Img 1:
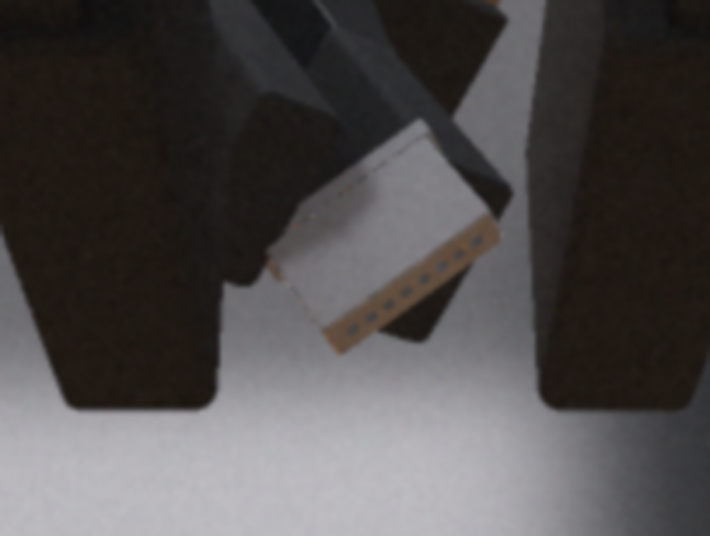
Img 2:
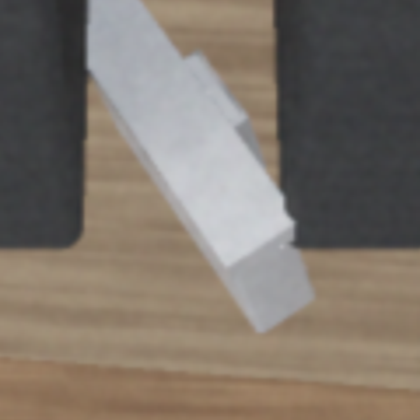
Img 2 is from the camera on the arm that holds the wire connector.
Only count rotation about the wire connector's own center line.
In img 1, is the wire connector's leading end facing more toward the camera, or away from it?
toward
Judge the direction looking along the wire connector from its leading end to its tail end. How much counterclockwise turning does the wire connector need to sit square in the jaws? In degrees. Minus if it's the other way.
32
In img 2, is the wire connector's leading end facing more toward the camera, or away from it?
away
